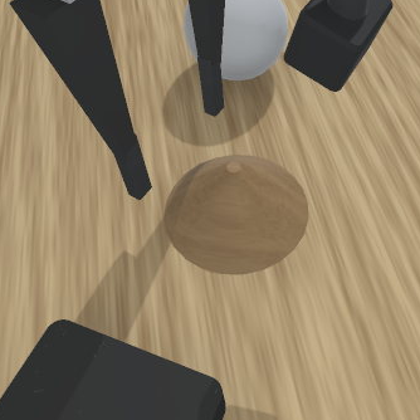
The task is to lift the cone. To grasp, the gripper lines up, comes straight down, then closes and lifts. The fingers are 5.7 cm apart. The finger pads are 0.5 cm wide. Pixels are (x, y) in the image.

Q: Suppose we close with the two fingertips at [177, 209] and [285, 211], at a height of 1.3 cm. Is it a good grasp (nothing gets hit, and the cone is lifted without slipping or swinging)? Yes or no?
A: No
